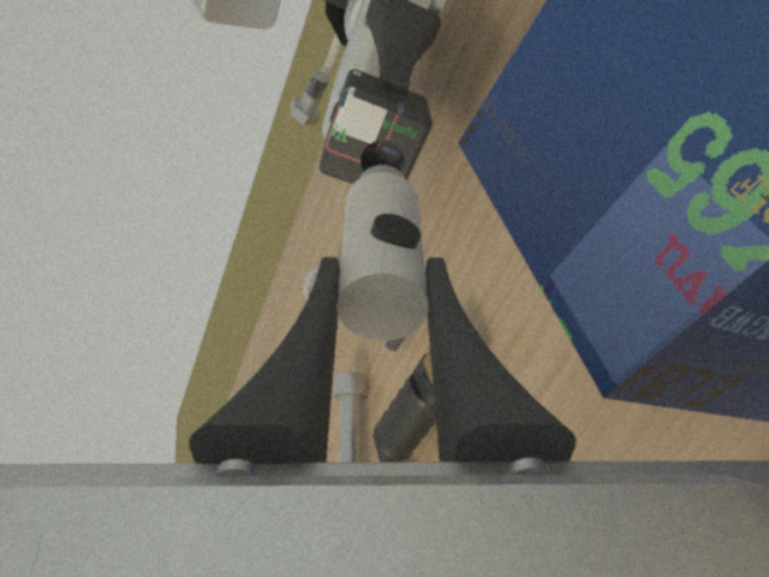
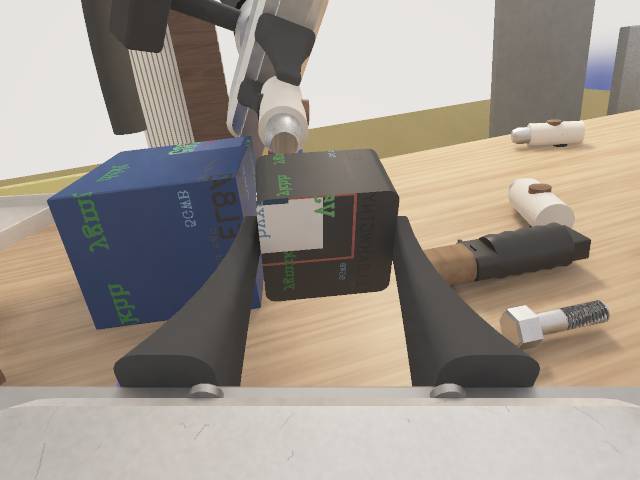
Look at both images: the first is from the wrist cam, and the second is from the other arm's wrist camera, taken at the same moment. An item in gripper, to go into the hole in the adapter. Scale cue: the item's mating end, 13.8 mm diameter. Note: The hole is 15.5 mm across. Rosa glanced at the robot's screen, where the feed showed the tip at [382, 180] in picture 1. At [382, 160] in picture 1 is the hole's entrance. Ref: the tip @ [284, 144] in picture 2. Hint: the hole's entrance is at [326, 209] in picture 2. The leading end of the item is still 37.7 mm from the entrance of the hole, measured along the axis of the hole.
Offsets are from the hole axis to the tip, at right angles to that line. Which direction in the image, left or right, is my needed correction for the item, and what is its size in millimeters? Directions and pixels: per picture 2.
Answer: Right, 9 mm

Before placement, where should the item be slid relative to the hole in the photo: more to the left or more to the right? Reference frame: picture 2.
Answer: It should be slid more to the right.

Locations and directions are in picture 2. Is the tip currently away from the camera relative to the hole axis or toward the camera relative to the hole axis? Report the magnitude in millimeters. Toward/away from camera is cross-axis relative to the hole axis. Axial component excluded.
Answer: toward, 5 mm

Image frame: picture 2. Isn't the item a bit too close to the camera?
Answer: Yes

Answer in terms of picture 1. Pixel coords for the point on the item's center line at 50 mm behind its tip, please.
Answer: [382, 297]

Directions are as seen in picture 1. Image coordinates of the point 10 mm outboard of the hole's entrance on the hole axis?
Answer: [382, 173]

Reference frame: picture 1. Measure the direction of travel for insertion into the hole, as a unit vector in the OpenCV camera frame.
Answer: [-0.01, -0.60, 0.80]

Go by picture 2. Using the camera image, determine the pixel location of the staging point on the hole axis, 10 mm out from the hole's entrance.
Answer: [322, 192]

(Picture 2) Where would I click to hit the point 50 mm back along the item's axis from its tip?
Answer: [281, 98]

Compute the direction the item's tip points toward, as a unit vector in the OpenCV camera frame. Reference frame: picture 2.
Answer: [0.10, 0.58, -0.81]

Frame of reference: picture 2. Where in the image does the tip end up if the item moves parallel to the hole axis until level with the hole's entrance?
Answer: [292, 200]

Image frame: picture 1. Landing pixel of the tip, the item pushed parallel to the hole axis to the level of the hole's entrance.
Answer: [382, 131]
